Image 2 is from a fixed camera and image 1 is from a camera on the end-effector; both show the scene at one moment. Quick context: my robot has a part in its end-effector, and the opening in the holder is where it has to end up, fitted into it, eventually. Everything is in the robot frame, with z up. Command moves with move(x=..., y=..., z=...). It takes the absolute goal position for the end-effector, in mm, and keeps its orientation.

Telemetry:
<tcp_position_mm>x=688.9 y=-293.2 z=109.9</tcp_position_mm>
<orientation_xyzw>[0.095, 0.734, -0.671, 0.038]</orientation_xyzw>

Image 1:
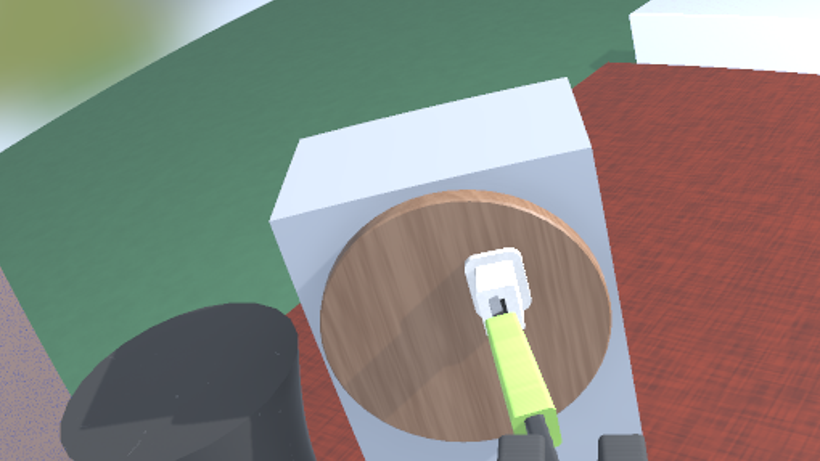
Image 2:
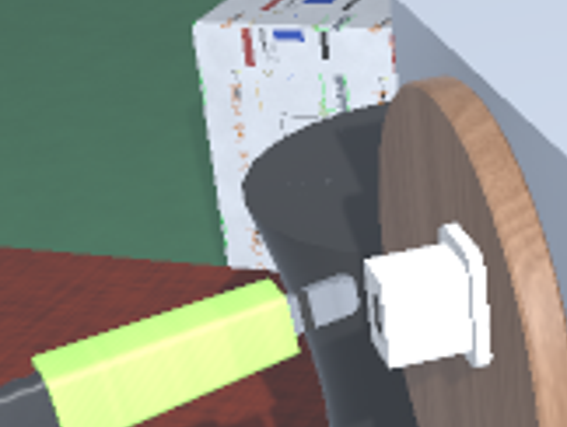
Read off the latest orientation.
[0.095, 0.734, -0.671, 0.038]

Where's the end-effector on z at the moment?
109.9 mm
